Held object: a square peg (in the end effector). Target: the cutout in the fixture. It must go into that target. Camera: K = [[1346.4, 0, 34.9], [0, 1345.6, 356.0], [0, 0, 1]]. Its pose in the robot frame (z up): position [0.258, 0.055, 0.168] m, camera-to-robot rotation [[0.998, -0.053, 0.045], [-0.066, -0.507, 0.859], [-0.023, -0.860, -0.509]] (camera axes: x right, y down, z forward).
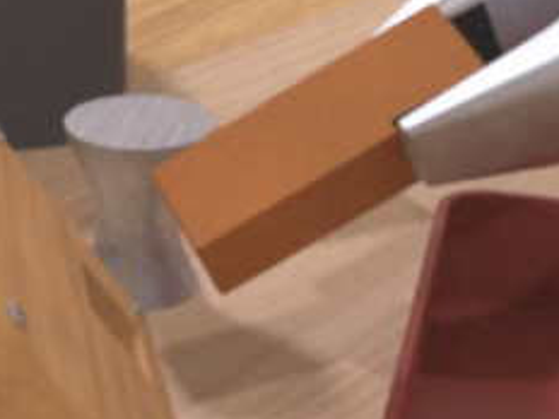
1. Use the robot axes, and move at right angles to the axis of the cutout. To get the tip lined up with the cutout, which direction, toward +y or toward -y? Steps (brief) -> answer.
Move toward the bottom of the picture ≈ 6.1 mm, along [0.51, -0.46, -0.73]
Move further from the camera ≈ -0.2 mm, along [0.26, 0.89, -0.38]
y: 6.1 × -0.46 + -0.2 × 0.89 = -3.0 mm
Answer: -y

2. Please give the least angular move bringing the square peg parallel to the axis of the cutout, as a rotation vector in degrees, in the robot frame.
[3, -6, -4]

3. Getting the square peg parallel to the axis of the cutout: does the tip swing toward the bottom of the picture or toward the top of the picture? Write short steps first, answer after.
Tip at (185, 235)
50 mm back along its center line: (411, 101)
If it were straight, that would be at (407, 87)
The difference has a component of 14.0 px toward the bottom of the picture
At about 5.27 px/mm, that's 14.0 / 5.27 = 2.7 mm
Its back end leans asin(2.7 / 50) = 3° that way, so its tip points toward the top of the picture
Answer: Down

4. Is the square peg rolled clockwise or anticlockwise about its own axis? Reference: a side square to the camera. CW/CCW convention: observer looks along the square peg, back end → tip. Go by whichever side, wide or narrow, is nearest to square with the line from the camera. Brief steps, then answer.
Across its tip, its midline runs from (164, 200) to (206, 272)
Square to the camera, that would run from (160, 193) to (210, 277)
So it's rolled about 32° clockwise
Answer: Clockwise

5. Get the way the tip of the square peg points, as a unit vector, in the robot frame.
[-0.87, -0.08, -0.48]

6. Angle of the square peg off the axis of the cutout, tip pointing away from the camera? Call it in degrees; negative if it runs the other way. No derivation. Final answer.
-7

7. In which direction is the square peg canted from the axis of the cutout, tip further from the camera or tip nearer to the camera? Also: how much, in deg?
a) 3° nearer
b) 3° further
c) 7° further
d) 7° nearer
d

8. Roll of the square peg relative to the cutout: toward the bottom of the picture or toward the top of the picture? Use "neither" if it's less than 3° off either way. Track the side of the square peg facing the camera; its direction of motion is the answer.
Down

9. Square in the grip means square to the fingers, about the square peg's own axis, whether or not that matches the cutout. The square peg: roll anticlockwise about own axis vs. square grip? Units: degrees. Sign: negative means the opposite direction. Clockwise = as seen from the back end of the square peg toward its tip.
+31

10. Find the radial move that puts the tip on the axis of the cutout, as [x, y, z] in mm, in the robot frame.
[3.0, -2.9, -4.4]
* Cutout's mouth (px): (115, 318)
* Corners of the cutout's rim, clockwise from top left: (79, 257), (137, 329), (151, 381), (90, 307)
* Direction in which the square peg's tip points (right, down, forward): [-0.85, 0.50, 0.14]
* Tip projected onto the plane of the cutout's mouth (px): (98, 293)
